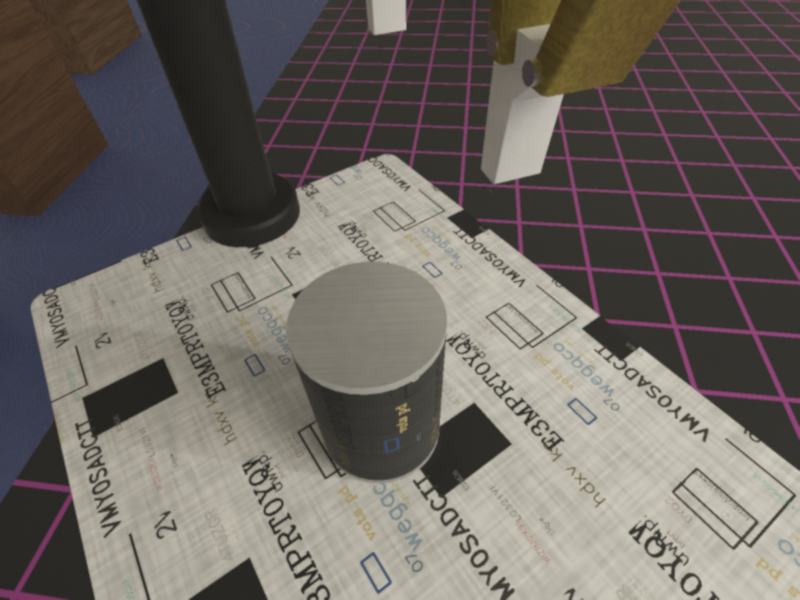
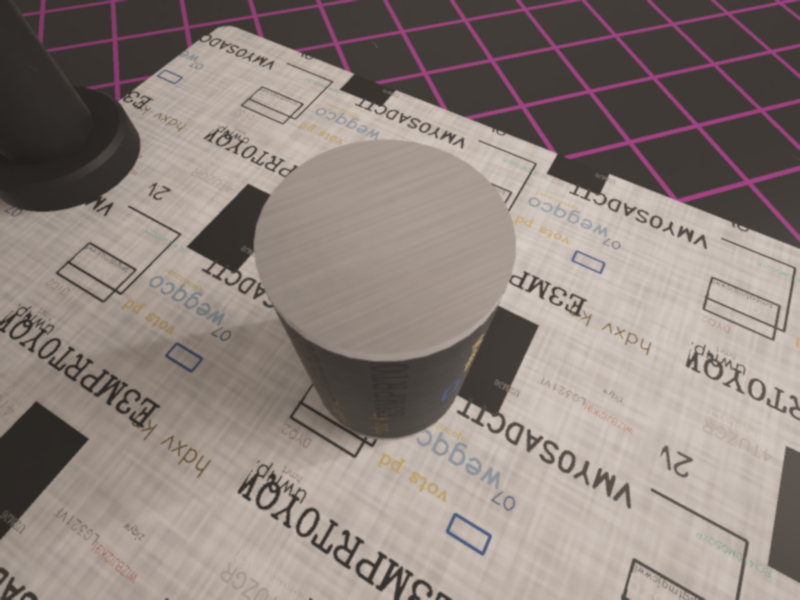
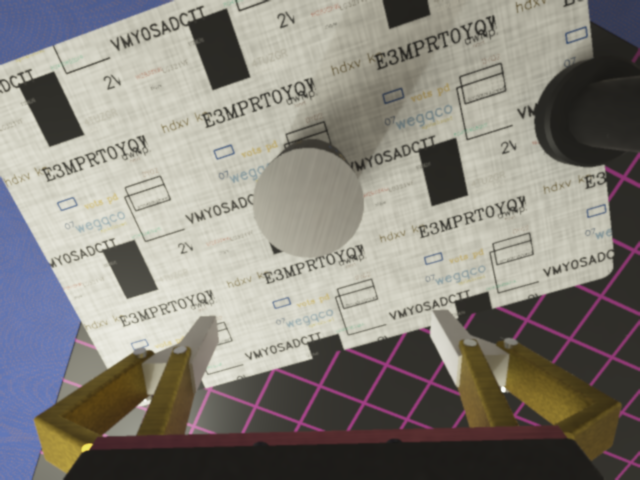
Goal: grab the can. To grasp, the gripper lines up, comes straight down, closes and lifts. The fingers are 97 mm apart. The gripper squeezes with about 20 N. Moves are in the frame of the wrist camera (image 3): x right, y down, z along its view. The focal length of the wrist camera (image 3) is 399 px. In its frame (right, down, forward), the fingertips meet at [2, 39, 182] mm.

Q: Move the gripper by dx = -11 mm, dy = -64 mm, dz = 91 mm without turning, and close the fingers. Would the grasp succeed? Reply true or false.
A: true

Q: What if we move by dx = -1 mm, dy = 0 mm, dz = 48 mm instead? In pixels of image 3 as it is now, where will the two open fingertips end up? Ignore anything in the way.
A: [237, 310] and [406, 305]

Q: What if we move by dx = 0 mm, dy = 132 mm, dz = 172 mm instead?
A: [267, 434] and [377, 432]

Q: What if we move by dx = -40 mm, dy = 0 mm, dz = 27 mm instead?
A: [154, 317] and [339, 312]

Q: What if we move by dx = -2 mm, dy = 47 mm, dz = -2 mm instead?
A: [211, 433] and [427, 428]
